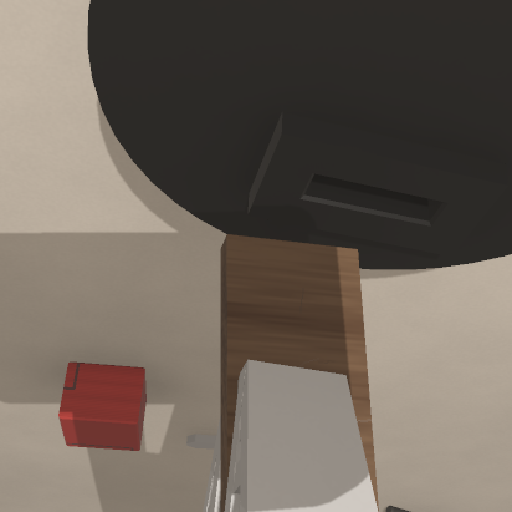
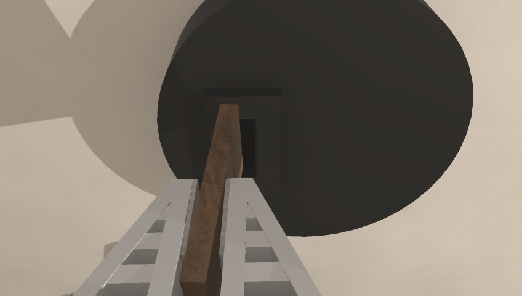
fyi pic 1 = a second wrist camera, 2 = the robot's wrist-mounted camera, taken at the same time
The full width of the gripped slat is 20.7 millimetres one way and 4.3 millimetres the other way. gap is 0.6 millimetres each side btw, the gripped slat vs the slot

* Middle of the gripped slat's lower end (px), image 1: [289, 247]
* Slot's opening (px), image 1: [374, 200]
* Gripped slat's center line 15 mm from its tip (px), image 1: [293, 337]
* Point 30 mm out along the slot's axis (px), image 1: [378, 367]
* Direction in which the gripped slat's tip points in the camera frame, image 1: [-0.04, -0.90, 0.44]
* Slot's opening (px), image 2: [245, 150]
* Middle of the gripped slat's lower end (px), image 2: [232, 136]
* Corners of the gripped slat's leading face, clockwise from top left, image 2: [220, 103], [238, 104], [243, 164], [227, 164]
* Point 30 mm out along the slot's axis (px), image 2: [242, 229]
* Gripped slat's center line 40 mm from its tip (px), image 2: [206, 278]
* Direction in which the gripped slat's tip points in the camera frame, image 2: [0.07, -0.69, 0.72]
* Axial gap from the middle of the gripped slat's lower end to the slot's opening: 10.4 mm
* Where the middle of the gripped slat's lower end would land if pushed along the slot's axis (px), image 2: [234, 113]
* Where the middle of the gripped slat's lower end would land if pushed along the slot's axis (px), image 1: [291, 194]

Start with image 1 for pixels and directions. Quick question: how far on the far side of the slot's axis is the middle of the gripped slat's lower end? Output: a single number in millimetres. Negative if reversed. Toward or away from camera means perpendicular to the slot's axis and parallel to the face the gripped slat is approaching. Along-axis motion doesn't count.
-1.7

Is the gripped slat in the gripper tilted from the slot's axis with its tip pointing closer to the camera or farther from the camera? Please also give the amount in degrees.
Closer, 6°

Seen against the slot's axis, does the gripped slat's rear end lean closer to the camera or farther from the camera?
Farther

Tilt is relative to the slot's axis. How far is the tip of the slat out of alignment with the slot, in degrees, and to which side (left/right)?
3 degrees, left

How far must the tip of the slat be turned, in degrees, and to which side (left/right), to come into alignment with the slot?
3 degrees, right

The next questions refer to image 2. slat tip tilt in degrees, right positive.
4

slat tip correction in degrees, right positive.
-4

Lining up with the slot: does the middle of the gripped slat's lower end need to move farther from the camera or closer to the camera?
Farther

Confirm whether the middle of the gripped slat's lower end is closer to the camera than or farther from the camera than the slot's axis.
Closer
